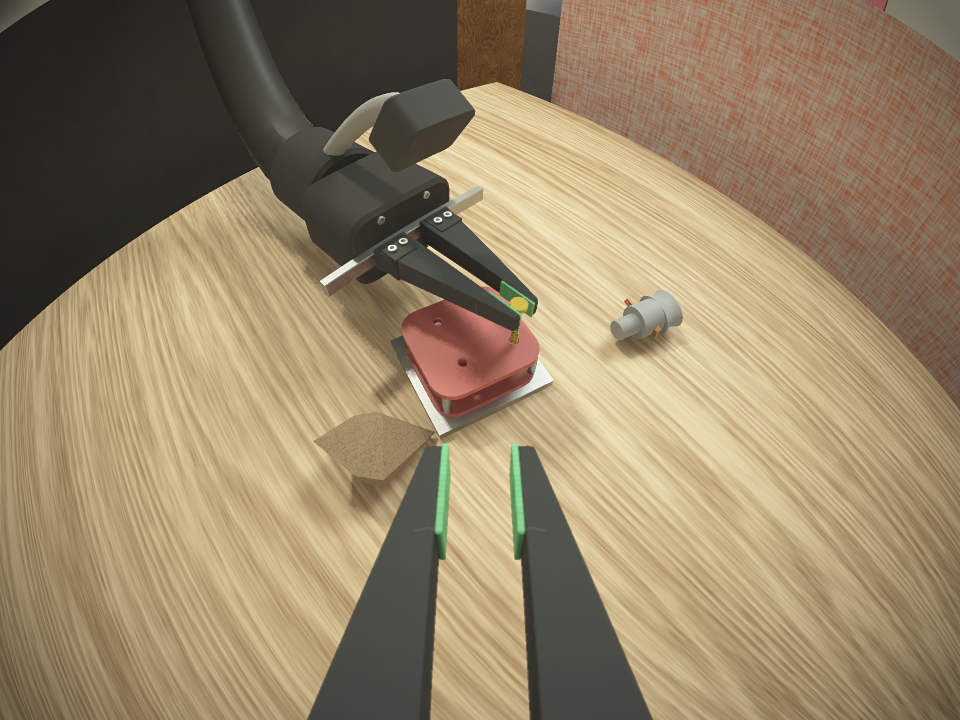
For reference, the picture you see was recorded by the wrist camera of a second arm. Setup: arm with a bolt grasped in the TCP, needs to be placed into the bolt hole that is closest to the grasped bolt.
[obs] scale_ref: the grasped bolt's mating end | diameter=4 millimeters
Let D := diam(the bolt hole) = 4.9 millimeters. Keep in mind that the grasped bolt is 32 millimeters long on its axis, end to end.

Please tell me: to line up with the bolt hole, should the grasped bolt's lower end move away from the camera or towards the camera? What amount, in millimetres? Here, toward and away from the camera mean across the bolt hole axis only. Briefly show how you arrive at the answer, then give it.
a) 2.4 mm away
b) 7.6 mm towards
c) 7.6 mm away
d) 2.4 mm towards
Leading end at (513, 341), bolt hole at (513, 340)
Gap along the axis ≈ 2.3 mm
Pushed straight in, it lands at (513, 343)
Its miss has a component of 3.4 px towards the camera
Scale that way ≈ 1.4 px/mm
Offset = 3.4 / 1.4 = 2.4 mm
Answer: a
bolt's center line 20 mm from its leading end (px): (516, 319)
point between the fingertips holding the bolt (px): (526, 316)
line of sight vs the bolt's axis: 37 degrees
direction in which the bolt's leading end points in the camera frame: [-0.02, 0.56, 0.83]
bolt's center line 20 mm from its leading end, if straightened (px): (516, 319)
